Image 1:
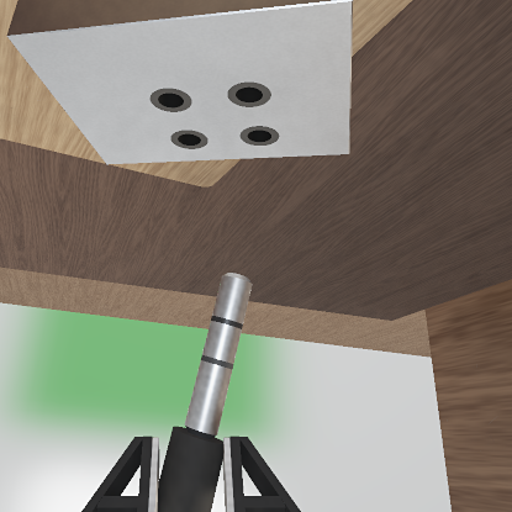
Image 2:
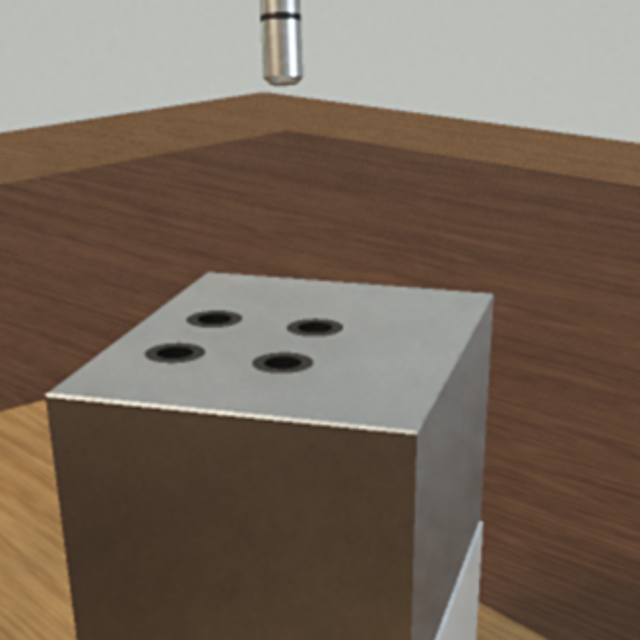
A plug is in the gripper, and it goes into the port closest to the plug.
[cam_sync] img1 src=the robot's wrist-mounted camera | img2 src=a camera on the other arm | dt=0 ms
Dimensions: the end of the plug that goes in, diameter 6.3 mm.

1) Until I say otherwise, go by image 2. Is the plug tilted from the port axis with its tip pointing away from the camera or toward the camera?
Toward
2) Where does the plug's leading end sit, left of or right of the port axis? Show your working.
Tip at (283, 84), port at (282, 362)
Gap along the axis ≈ 45.5 mm
Pushed straight in, it lands at (290, 361)
Its miss has a component of 7.6 px right
Scale that way ≈ 5.74 px/mm
Offset = 7.6 / 5.74 = 1.3 mm
=> Right
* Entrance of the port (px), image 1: (249, 94)
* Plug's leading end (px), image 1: (238, 275)
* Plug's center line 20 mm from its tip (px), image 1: (213, 378)
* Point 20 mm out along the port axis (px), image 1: (247, 167)
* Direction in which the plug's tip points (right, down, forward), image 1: [0.27, -0.90, 0.35]
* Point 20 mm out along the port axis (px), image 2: (279, 248)
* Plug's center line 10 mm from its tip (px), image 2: (280, 15)
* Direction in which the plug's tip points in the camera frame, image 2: [0.03, 0.96, 0.26]
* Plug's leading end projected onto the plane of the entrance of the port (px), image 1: (244, 92)
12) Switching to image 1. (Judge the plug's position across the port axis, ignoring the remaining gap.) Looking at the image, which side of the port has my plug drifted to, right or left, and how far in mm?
Left, 1.1 mm
